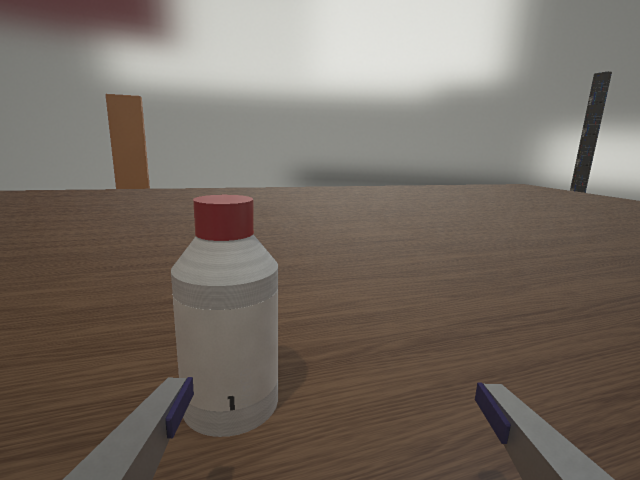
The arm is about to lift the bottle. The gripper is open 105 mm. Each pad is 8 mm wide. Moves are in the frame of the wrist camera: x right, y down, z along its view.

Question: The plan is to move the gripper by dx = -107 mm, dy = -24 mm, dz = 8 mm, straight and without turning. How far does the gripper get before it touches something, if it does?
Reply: All the way
